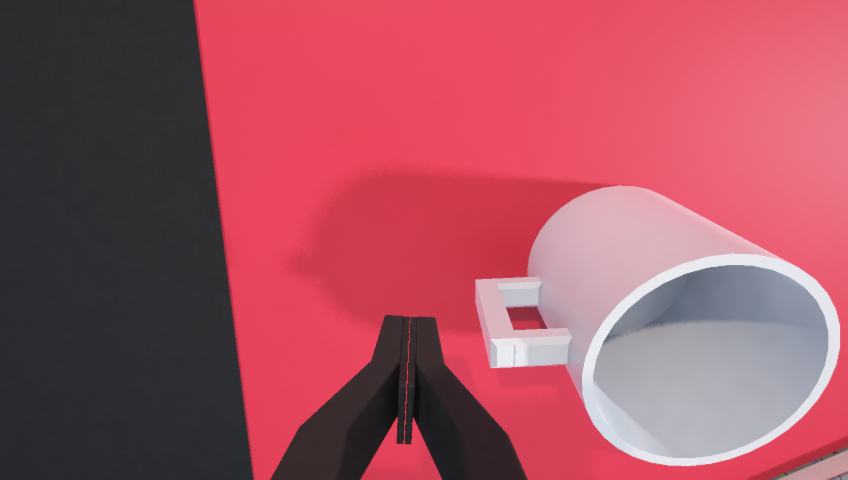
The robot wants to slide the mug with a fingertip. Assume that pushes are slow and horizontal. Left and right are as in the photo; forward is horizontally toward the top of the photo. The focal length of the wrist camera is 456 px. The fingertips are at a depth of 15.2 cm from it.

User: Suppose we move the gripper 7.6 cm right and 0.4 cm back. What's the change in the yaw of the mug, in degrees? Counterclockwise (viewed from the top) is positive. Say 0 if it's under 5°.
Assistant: 0

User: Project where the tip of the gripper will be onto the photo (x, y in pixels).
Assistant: (634, 351)

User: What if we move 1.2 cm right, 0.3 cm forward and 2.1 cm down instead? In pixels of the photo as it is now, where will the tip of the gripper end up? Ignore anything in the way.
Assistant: (441, 302)

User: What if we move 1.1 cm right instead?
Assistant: (440, 342)

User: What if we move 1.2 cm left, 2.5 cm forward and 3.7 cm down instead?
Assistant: (381, 235)

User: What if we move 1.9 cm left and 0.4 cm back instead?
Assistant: (353, 353)

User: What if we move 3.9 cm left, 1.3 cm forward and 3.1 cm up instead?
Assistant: (256, 366)

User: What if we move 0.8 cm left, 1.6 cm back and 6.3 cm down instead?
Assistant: (397, 296)
